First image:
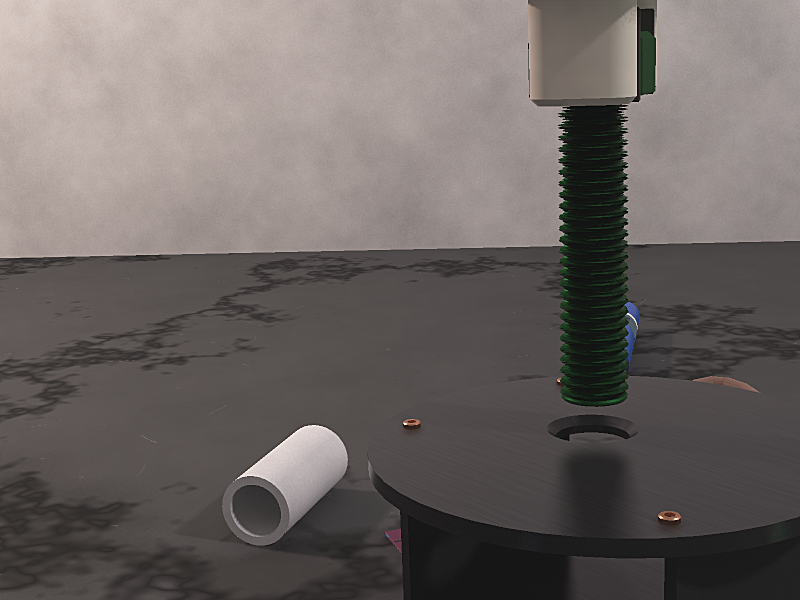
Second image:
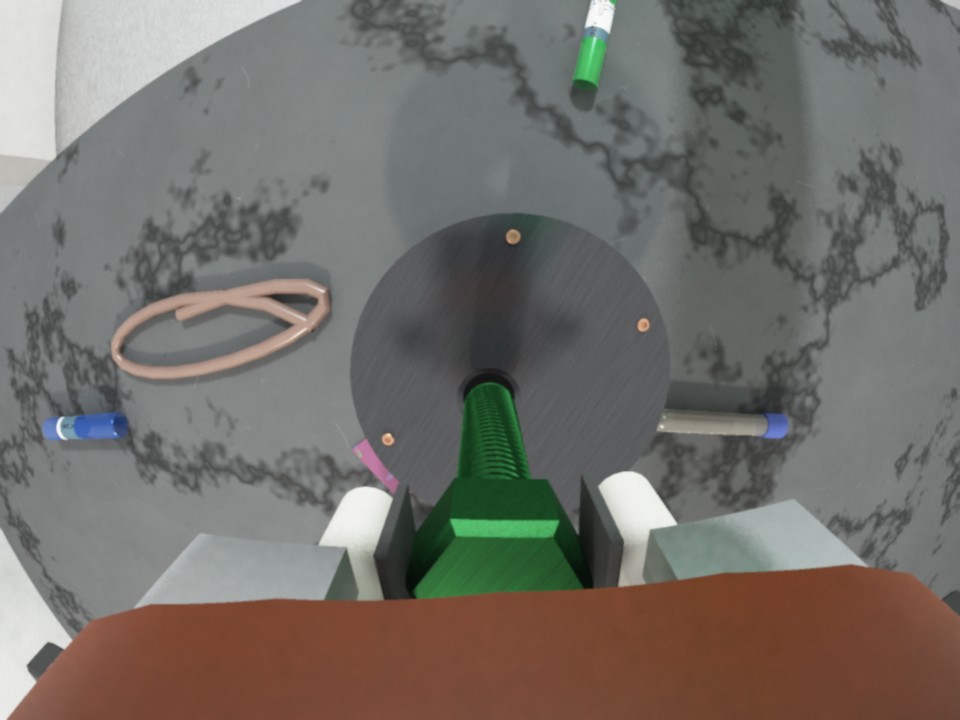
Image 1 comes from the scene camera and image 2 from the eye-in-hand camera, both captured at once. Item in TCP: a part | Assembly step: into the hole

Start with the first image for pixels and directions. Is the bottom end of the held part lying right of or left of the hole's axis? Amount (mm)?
Right, 0.4 mm

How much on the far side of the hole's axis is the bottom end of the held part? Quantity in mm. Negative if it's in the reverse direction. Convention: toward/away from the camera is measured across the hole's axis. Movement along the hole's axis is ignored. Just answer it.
-0.2
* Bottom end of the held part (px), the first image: (594, 397)
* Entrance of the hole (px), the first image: (592, 428)
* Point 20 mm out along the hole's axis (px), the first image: (592, 345)
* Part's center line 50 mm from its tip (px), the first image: (593, 183)
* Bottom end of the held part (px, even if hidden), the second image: (489, 405)
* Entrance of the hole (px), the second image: (489, 399)
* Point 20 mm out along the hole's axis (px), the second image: (490, 421)
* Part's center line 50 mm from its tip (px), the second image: (494, 484)
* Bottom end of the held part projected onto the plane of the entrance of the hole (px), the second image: (489, 398)
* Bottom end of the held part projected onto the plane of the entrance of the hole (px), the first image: (594, 428)
